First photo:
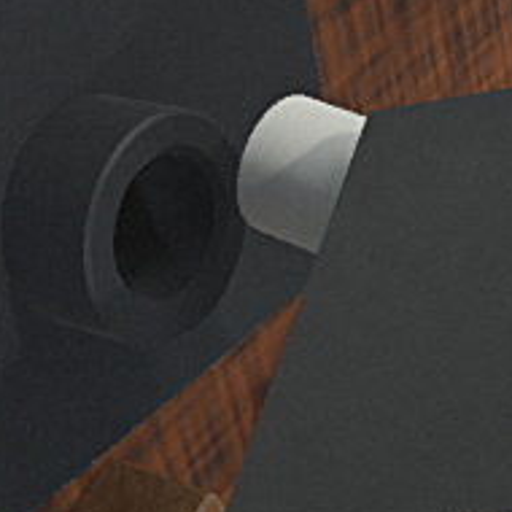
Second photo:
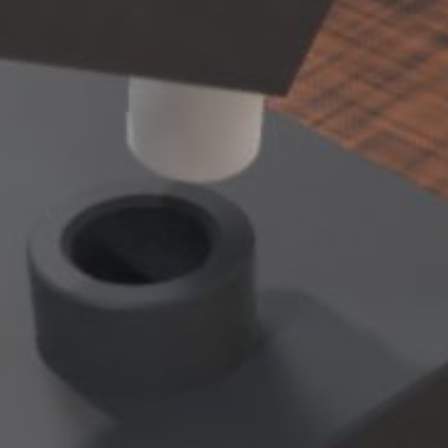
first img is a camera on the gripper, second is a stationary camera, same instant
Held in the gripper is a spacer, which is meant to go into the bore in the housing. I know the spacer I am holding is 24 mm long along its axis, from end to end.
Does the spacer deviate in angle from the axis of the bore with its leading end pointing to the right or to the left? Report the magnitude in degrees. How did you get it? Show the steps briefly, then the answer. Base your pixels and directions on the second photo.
Leading end at (193, 138)
10 mm back along its center line: (199, 48)
If it were straight, that would be at (187, 39)
The difference has a component of 11.7 px to the right
At about 11.75 px/mm, that's 11.7 / 11.75 = 1.0 mm
Its rear end leans asin(1.0 / 10) = 6° that way, so its leading end points to the left
Answer: Left, 6°
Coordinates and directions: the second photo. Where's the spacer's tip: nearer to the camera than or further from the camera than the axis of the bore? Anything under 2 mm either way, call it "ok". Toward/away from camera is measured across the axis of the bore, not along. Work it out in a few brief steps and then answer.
The second photo: leading end at (193, 138), bore at (140, 238)
The first photo: leading end at (281, 162), bore at (172, 229)
Let g be the gap along the axis, d the offset away from the second photo's camera, and s the offset to the right in the second photo
s ≈ 5.2 mm
In the second photo it looks 8.4 mm out along the axis: 0.83 g + 0.56 d - 0.01 s = 8.4
In the first photo it looks -7.4 mm across the axis (down is positive): -1.0 d + 0.05 s = -7.4
Solving: g = 5.0 mm, d = 7.7 mm
Answer: Further
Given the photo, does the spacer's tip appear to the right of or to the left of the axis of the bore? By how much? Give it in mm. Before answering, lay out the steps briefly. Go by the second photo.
Leading end at (193, 138), bore at (140, 238)
Gap along the axis ≈ 5.1 mm
Pushed straight in, it lands at (196, 186)
Its miss has a component of 59.5 px to the right
Scale that way ≈ 11.45 px/mm
Offset = 59.5 / 11.45 = 5.2 mm
Answer: Right, 5.2 mm
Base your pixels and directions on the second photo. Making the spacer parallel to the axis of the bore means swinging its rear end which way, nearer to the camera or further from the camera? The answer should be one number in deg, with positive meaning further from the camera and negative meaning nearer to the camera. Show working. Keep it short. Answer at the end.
Leading end at (193, 138)
10 mm back along its center line: (199, 48)
If it were straight, that would be at (187, 39)
The difference has a component of 8.6 px nearer to the camera
At about 6.03 px/mm, that's 8.6 / 6.03 = 1.4 mm
Its rear end leans asin(1.4 / 10) = 8° that way, so its leading end points further from the camera
Answer: 8
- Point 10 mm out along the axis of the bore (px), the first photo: (268, 251)
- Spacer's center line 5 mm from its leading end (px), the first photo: (330, 181)
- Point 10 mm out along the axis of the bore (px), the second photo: (133, 140)
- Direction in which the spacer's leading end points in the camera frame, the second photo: [-0.11, 0.69, 0.72]
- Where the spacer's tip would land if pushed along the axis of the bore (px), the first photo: (233, 153)
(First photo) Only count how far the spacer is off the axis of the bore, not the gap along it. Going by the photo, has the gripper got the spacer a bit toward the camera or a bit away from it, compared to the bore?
A bit away from the camera, 5.8 mm.
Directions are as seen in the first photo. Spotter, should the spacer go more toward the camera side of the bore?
Yes
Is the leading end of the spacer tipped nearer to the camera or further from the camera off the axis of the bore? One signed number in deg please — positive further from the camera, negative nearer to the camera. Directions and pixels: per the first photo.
-5
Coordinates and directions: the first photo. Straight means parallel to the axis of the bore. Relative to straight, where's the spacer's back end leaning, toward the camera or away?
It's leaning away from the camera.
